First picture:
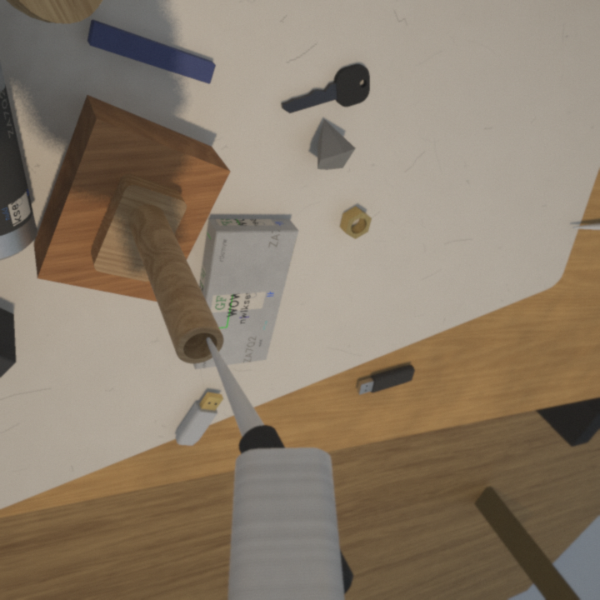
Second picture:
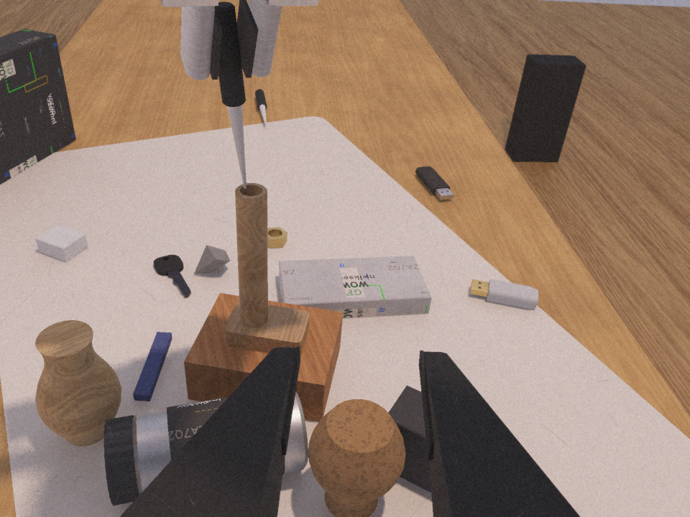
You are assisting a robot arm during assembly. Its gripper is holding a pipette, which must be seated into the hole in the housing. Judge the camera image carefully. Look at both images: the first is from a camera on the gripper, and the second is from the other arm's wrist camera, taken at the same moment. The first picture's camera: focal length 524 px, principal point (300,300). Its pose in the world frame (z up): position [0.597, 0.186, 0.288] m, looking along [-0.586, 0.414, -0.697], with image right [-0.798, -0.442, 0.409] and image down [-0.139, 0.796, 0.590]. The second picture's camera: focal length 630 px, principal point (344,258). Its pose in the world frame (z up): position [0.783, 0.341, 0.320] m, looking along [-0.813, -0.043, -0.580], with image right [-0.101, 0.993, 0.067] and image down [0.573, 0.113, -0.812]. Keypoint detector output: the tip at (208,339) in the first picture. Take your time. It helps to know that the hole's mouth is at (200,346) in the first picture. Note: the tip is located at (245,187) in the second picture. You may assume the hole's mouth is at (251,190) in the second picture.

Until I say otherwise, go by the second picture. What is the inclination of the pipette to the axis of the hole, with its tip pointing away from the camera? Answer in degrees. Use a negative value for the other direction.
1
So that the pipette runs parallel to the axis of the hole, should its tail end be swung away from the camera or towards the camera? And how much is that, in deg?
away, 1°
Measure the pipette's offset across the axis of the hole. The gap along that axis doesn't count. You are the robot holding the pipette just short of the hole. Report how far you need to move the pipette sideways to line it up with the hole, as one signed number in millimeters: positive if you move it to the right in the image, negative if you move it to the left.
+2.8 mm
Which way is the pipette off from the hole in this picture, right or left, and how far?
Left, 2.8 mm
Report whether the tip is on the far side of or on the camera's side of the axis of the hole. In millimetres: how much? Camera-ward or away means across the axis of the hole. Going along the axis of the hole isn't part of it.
far side, 2.0 mm
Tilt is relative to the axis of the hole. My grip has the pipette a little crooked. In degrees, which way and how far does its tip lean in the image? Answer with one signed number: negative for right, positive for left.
-5°
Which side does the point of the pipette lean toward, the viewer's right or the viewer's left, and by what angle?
The viewer's right, 5°
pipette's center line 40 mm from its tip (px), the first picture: (252,428)
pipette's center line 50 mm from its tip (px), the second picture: (232,88)
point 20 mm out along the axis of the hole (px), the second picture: (250,152)
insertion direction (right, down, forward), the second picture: [-0.07, 0.81, 0.58]
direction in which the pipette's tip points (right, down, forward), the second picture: [0.02, 0.80, 0.60]
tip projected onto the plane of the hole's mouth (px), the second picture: (245,188)
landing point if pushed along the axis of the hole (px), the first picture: (208,338)
